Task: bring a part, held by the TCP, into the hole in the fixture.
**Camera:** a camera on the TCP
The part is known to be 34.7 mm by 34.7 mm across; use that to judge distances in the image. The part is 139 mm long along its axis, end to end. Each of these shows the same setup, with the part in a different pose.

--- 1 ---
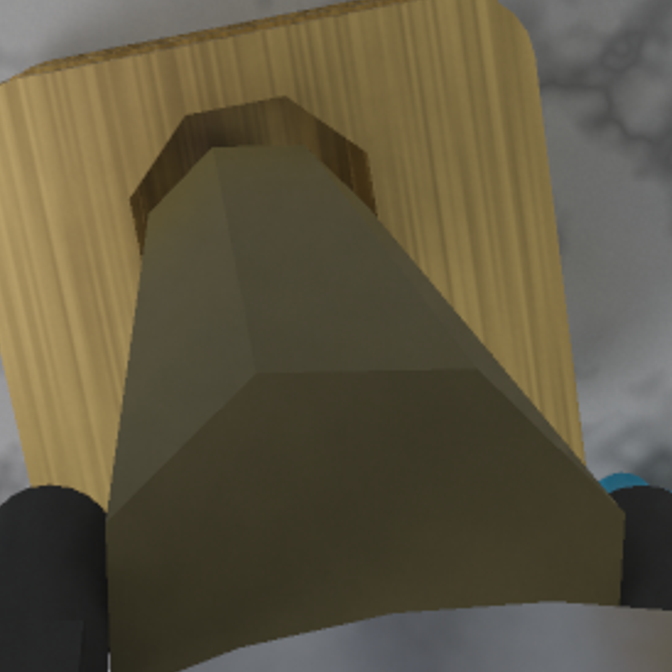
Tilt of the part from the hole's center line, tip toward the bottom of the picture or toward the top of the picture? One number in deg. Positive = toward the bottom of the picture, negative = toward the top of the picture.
0

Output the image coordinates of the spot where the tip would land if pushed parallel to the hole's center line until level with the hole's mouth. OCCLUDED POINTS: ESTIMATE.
(255, 244)

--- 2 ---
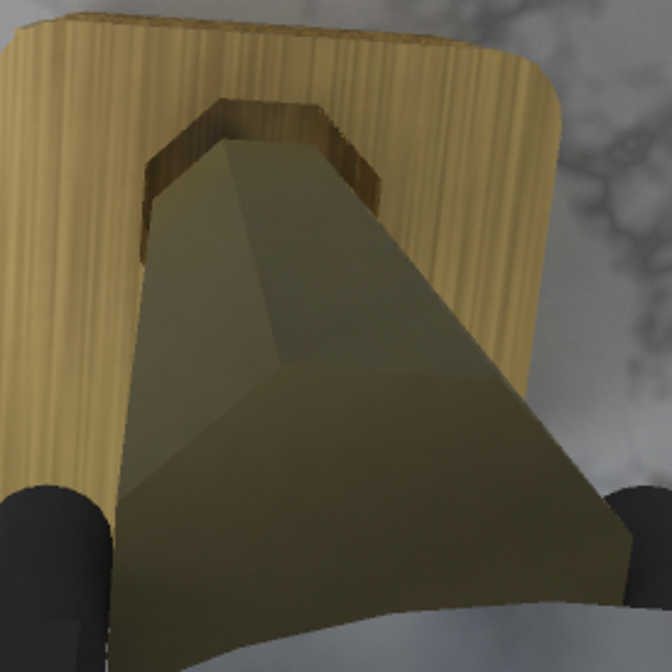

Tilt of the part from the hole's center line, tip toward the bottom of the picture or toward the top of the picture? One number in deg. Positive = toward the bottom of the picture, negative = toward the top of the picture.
0

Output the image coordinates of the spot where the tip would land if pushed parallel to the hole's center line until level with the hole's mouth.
(254, 234)

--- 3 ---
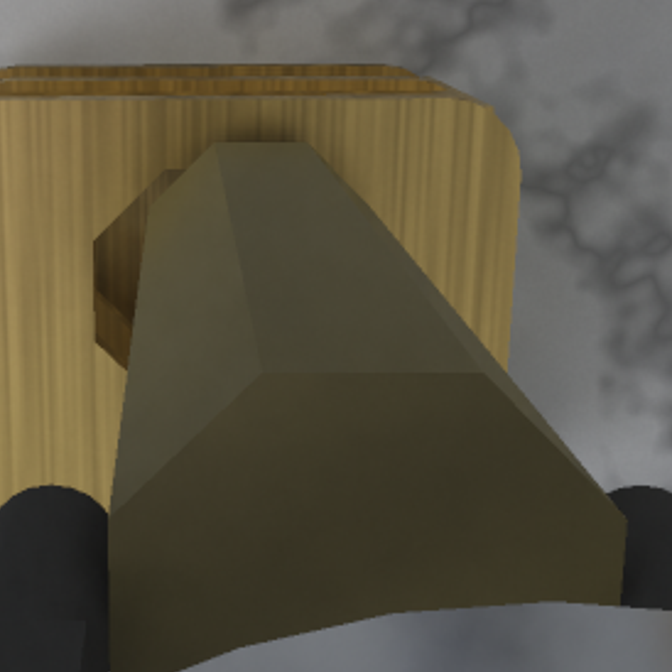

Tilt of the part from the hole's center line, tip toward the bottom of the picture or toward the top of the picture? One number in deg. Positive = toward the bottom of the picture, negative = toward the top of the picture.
2

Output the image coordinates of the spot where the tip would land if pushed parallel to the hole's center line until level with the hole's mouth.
(256, 247)

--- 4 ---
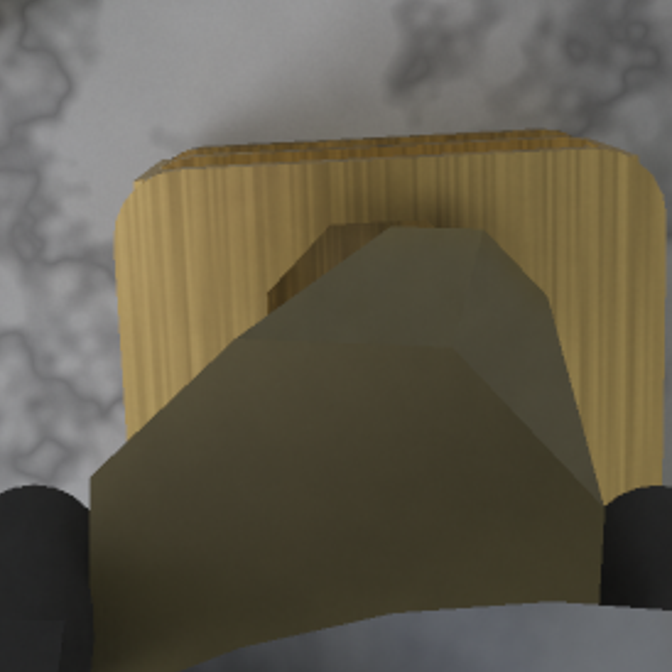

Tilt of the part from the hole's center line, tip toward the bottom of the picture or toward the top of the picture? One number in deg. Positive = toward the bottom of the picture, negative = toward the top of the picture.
4

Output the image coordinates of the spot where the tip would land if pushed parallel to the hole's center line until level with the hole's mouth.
(420, 309)

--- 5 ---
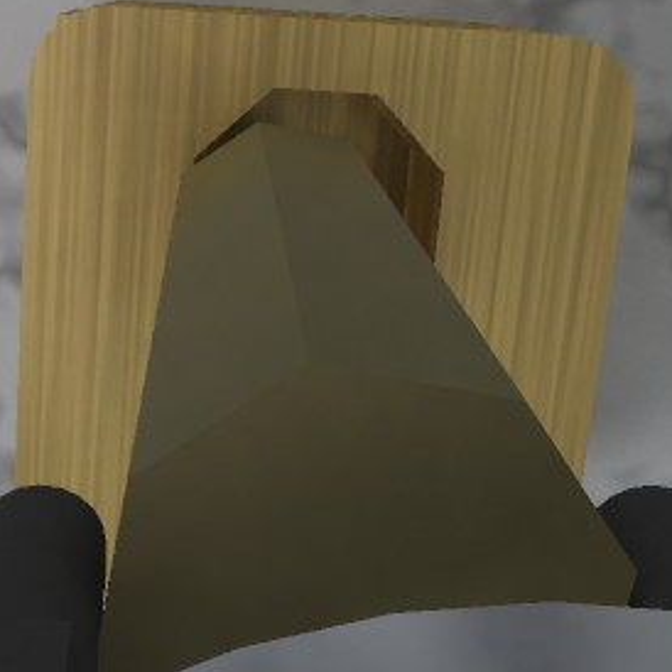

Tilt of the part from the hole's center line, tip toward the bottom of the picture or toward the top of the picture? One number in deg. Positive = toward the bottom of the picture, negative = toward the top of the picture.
-1

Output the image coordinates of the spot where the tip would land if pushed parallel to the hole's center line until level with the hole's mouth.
(279, 235)

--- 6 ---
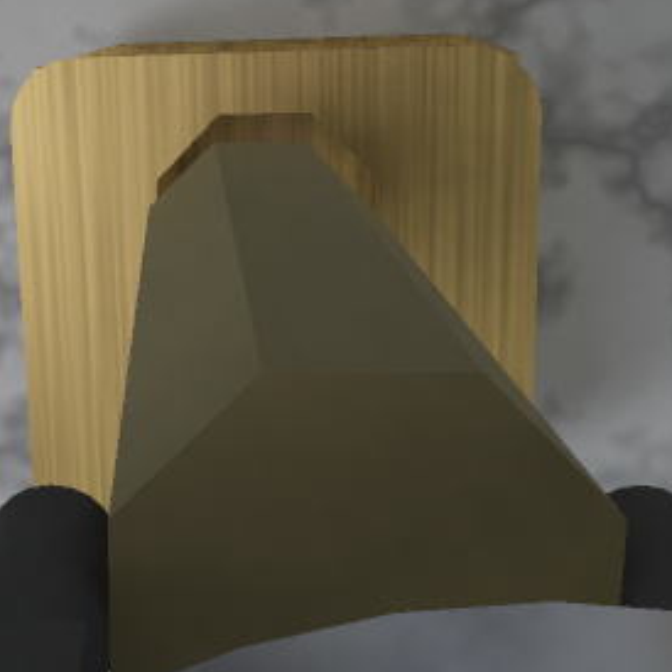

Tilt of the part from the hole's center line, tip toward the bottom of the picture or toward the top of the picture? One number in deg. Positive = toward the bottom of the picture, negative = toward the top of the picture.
0

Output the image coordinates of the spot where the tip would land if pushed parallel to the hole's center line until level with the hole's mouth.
(272, 216)

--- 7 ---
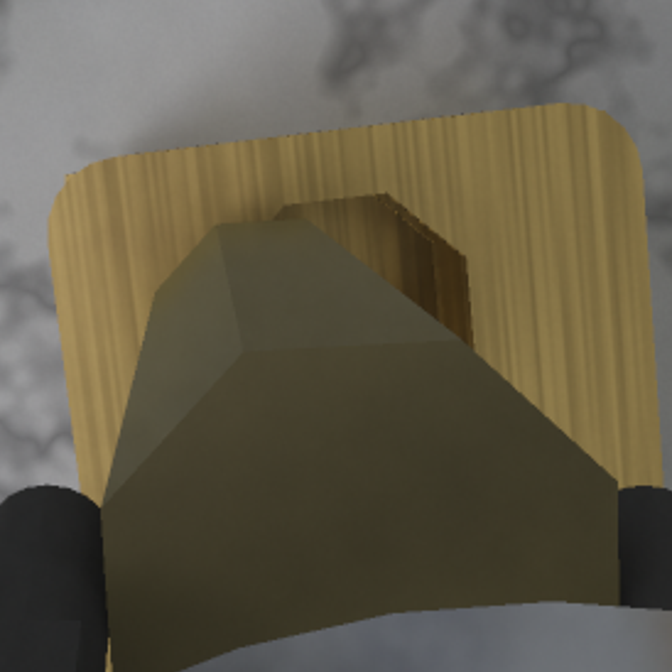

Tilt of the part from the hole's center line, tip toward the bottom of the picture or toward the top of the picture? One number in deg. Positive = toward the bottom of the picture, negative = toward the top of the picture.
0

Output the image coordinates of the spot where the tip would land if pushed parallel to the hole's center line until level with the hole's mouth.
(265, 328)
